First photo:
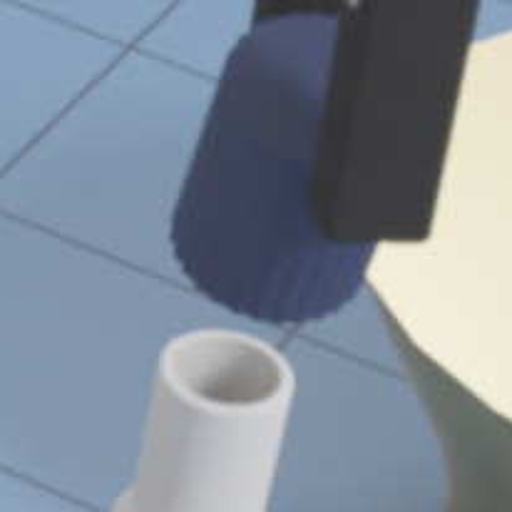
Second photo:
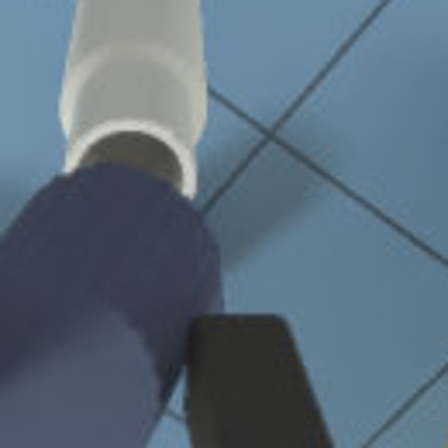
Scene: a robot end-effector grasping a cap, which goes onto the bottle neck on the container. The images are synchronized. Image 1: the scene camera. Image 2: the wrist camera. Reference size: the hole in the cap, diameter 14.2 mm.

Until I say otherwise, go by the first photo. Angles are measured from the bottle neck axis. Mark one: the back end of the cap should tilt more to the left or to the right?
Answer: left
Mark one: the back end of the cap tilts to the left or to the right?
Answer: right
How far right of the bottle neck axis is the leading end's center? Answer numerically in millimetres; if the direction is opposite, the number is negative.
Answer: 1.3
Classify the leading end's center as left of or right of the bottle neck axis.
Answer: Right
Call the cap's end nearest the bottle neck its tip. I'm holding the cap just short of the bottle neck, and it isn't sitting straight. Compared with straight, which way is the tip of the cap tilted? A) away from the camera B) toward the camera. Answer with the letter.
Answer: A
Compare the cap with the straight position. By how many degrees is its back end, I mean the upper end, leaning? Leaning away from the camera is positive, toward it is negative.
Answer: -13°
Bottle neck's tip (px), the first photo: (226, 370)
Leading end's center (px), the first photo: (268, 245)
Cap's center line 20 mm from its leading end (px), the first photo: (321, 107)
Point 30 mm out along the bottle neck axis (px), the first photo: (281, 123)
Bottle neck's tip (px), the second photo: (129, 181)
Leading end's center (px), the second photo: (116, 261)
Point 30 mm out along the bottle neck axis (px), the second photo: (122, 320)
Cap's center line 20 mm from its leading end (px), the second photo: (50, 368)
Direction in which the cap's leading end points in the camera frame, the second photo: [0.34, -0.46, 0.82]
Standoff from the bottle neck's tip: 16.3 mm
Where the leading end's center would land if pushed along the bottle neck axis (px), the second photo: (121, 191)
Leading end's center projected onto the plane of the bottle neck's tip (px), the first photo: (239, 375)
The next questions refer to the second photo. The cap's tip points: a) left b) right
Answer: b
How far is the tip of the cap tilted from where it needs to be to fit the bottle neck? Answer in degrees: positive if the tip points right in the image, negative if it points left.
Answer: +14°
